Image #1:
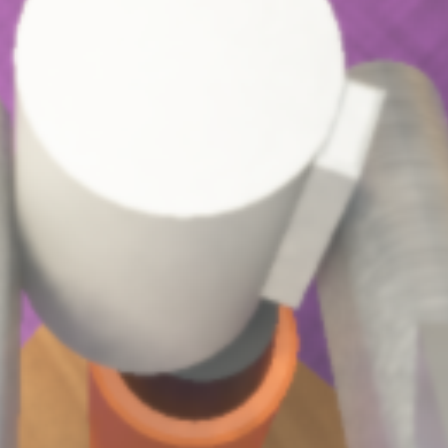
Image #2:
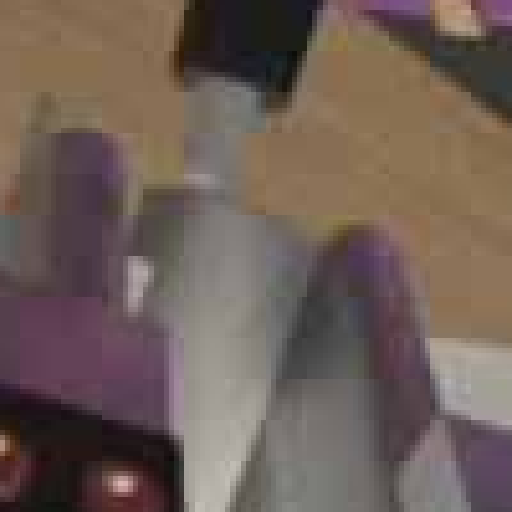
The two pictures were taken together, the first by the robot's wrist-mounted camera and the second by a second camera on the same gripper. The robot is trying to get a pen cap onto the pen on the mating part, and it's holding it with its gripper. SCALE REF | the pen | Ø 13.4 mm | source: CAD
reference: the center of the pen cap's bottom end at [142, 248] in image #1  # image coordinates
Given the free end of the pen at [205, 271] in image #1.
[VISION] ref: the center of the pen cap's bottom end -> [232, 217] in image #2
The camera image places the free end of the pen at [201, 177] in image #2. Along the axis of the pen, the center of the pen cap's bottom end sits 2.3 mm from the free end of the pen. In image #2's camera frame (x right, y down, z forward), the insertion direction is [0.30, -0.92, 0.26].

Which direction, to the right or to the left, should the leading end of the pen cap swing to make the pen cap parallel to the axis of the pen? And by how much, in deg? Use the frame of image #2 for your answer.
3 degrees left
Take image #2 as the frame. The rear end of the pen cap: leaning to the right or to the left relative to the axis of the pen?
left
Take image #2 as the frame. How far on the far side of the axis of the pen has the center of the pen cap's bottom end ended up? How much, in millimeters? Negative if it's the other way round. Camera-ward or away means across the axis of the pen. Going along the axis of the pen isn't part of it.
2.4
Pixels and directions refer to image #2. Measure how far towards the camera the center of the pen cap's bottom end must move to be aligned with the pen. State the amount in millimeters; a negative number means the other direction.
2.4
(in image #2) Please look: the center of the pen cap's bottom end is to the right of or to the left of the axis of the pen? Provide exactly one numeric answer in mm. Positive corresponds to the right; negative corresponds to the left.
4.0
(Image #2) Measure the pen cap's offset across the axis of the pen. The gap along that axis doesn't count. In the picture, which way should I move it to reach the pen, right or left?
left
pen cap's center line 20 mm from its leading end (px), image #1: [160, 155]
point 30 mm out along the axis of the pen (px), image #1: [230, 147]
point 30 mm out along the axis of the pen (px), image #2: [104, 481]
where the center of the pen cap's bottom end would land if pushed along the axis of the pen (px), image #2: [239, 194]
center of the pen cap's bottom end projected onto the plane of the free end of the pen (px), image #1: [141, 256]
